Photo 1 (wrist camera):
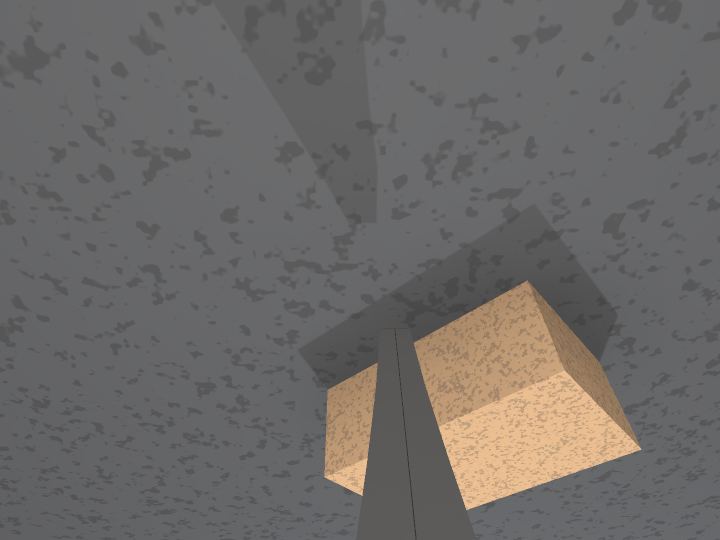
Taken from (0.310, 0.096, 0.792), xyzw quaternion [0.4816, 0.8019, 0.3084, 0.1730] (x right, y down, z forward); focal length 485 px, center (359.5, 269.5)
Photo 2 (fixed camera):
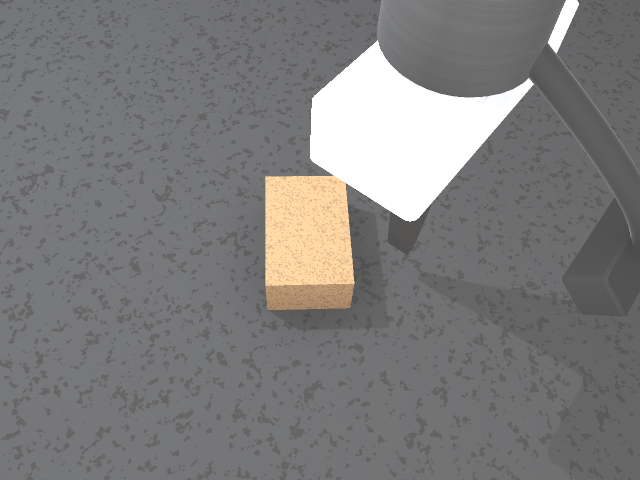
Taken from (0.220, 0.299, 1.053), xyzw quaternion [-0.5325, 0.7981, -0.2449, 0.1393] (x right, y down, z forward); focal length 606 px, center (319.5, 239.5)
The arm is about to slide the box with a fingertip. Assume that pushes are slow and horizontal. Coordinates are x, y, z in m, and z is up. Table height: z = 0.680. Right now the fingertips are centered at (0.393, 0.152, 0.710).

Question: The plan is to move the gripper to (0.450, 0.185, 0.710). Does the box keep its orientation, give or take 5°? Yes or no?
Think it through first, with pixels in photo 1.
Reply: The push goes from (393, 344) to (389, 466).
In photo 1, it goes mostly down.
The center of mass is at (469, 416). Projected to the push's height, it's at (475, 448).
The push's line passes left of the center of mass.
Pushing down, left of the center of mass, turns it counterclockwise.
Answer: No

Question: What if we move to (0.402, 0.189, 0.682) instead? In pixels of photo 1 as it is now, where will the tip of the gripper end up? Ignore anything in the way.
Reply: (464, 328)

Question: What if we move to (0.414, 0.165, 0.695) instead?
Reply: (389, 359)

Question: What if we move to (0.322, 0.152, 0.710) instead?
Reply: (596, 116)

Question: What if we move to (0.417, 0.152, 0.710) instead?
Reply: (349, 392)
